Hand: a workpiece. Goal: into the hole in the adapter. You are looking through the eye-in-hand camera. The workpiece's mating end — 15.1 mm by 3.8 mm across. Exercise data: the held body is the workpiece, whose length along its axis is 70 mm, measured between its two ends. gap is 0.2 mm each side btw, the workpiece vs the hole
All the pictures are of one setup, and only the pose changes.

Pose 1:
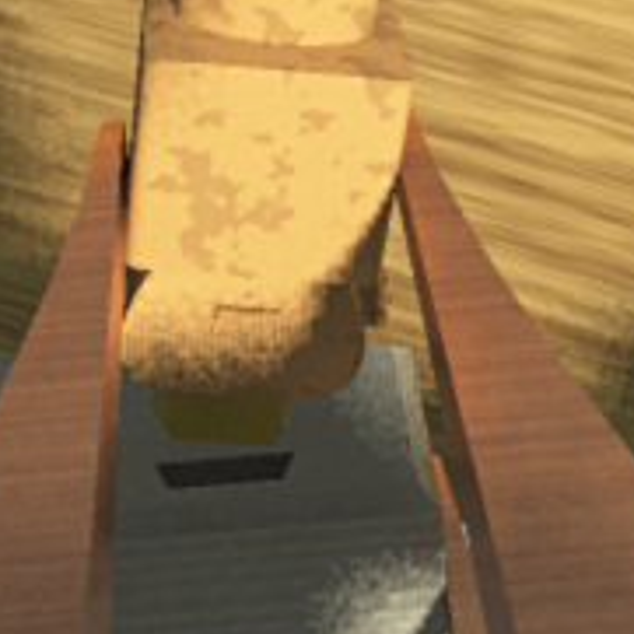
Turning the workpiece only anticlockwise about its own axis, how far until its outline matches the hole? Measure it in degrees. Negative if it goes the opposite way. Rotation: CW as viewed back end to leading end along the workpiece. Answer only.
0
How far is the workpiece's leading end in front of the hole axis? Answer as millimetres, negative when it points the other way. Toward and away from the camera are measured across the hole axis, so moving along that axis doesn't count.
1.9
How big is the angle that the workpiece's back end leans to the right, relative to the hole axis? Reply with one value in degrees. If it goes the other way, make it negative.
11
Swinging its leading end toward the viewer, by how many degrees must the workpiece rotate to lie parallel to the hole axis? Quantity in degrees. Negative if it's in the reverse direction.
-1
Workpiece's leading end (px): (220, 432)
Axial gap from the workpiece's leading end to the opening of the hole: 7.0 mm

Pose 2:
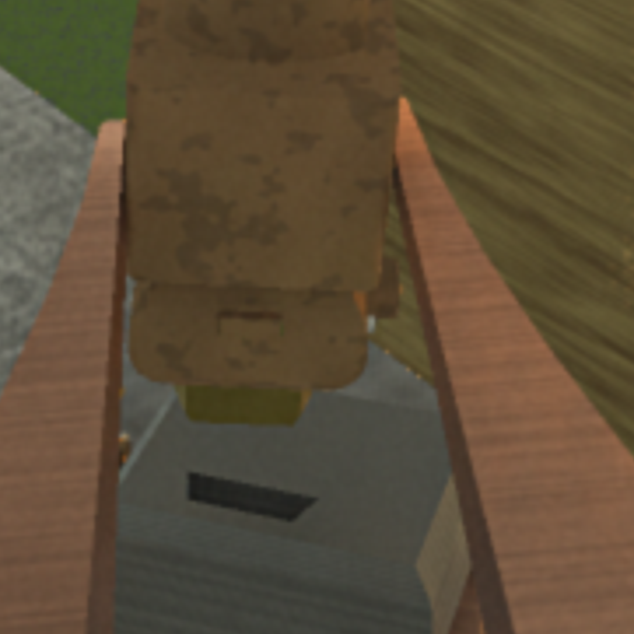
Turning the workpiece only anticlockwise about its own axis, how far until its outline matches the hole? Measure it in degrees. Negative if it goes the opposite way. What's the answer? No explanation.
-20
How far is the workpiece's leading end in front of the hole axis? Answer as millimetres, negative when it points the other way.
-3.0
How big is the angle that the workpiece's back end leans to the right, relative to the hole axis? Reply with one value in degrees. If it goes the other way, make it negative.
7
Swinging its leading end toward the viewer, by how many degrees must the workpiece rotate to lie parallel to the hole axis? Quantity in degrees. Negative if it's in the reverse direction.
5
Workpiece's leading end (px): (242, 413)
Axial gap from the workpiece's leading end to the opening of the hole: 9.3 mm
